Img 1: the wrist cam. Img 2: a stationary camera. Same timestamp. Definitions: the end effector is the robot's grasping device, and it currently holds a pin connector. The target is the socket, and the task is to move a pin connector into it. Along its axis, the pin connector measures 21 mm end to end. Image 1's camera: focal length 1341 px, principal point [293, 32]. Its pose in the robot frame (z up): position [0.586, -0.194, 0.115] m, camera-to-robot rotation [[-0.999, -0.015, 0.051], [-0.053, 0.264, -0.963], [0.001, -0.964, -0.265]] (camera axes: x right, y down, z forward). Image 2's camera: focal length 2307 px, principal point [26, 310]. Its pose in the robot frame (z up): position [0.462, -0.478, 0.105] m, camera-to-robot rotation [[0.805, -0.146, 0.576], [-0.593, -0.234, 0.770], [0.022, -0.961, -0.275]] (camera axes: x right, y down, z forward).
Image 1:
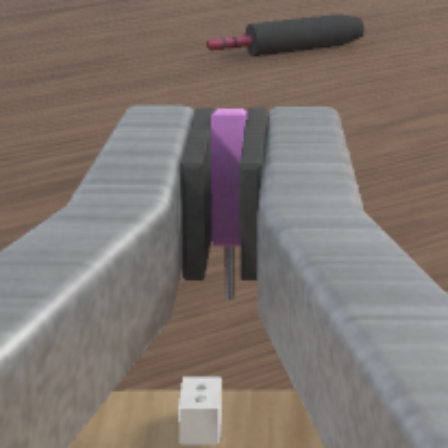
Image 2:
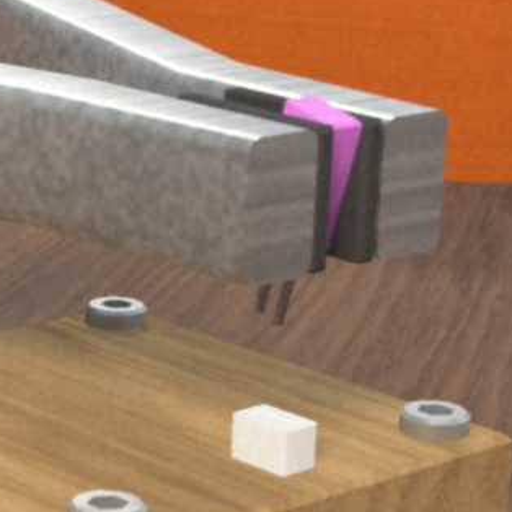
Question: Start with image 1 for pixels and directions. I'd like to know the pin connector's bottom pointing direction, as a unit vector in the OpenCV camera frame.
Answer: [0.00, 1.00, 0.01]
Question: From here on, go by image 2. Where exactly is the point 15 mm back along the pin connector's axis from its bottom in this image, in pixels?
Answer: [308, 168]
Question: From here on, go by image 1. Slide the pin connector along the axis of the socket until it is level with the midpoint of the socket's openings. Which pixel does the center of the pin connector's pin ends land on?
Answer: [231, 384]
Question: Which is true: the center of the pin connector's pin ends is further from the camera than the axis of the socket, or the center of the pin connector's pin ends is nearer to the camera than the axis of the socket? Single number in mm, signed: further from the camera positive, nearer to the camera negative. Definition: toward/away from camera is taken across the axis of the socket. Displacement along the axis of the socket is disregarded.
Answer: 1.5
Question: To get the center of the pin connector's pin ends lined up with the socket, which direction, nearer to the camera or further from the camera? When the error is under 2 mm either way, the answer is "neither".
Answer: neither
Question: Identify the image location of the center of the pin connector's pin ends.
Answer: [230, 297]
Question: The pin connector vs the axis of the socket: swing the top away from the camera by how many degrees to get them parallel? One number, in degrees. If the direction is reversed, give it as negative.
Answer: -15
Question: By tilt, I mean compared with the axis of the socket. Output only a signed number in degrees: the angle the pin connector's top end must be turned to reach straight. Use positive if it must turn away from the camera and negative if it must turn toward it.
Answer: -15
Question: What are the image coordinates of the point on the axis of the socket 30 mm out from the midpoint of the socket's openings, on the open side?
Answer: [195, 140]
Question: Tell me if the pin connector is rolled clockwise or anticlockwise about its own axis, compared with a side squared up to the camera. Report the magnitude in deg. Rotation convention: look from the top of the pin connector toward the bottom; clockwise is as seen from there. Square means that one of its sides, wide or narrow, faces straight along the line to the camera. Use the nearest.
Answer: Unclear from this view: somewhere between 28° clockwise and 3° anticlockwise. A closer look or another angle would help.
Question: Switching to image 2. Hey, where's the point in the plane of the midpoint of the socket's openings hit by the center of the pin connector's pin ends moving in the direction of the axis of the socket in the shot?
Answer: [262, 429]
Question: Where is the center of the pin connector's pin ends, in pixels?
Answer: [268, 316]
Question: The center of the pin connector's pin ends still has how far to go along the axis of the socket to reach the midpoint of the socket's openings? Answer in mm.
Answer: 10.9 mm
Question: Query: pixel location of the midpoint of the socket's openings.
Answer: [274, 418]
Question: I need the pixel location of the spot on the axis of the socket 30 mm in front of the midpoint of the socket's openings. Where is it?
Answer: [292, 102]
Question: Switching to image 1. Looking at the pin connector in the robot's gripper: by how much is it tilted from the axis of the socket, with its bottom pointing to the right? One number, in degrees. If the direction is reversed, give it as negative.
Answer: -1
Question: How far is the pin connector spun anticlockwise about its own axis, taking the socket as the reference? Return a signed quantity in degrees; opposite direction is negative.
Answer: -1
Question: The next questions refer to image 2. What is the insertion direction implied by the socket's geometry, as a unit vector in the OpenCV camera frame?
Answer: [-0.02, 0.96, 0.27]
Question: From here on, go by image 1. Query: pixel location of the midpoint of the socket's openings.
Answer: [200, 392]
